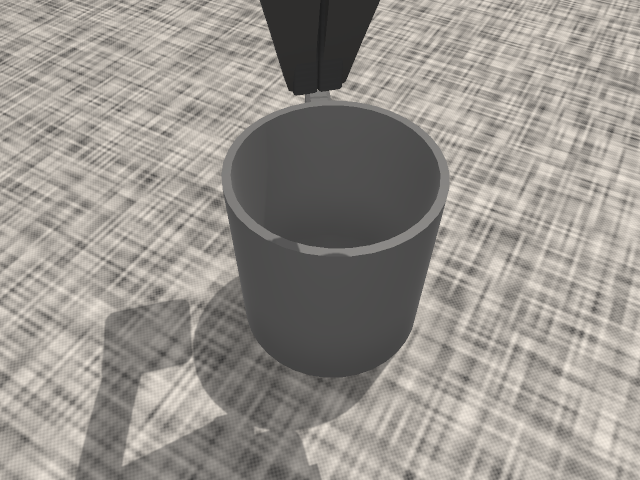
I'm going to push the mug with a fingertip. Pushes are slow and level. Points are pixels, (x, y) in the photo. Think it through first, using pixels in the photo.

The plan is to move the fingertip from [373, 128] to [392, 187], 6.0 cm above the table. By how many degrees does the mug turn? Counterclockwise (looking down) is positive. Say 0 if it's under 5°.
Center of mass: [330, 243]
Looking along the push, its line passes 2.9 cm left of the center of mass.
Pushing on the left turns it clockwise.
Answer: -24
